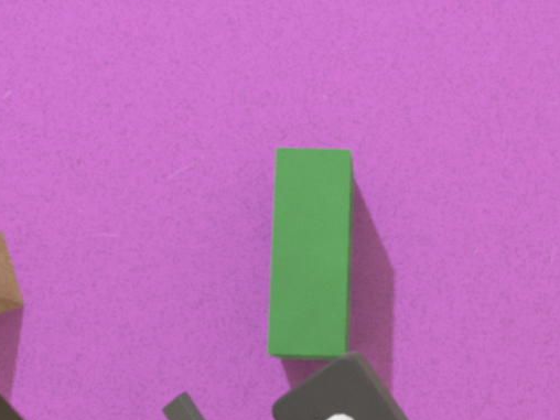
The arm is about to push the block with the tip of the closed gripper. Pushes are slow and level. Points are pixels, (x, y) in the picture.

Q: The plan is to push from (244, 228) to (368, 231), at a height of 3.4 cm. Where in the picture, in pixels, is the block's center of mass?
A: (313, 258)

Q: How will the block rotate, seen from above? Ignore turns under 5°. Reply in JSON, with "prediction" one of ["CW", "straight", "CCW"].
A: {"prediction": "CW"}
